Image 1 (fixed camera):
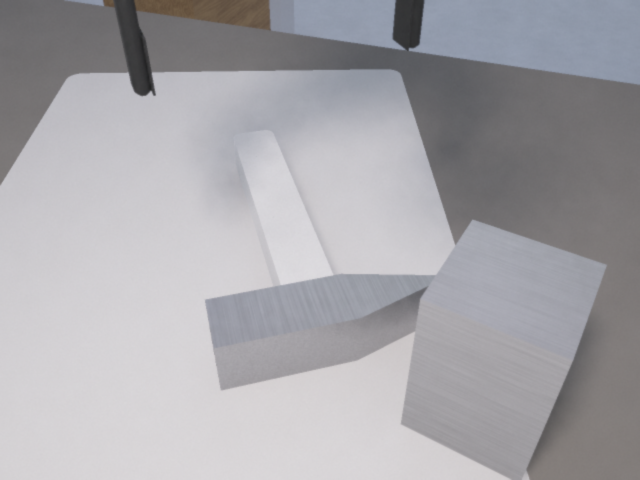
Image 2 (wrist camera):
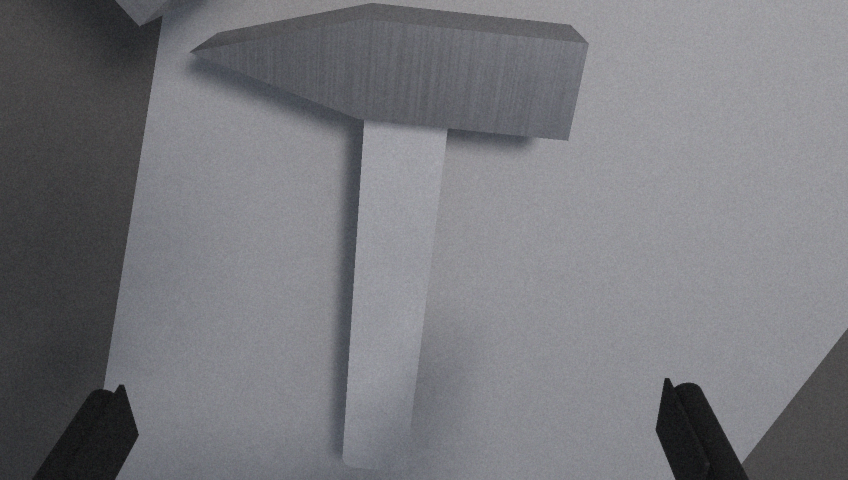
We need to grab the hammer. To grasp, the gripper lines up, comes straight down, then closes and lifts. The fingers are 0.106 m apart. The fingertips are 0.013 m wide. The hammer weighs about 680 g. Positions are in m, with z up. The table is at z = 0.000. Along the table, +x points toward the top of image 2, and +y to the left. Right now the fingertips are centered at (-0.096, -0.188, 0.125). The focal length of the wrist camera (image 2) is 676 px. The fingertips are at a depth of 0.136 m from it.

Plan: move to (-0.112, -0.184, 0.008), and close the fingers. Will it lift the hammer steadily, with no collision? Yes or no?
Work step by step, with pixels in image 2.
Open fingertips: (254, 224) and (544, 219)
Their height above the table: 0.008 m
Way in: clear.
The fingers overlap it by 0.014 m from their tips.
Width at the pads: 0.027 m
Once gripped, the pads press on it about 5° from head-on.
Weight: about 680 g
Center of mass: (421, 88), 0.051 m horizontally from the middle of where it's gripped
That's more twist than the pads can resist.
Answer: No

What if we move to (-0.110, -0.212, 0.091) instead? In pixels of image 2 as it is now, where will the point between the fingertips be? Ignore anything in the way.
(495, 358)

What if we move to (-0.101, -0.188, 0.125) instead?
(393, 424)
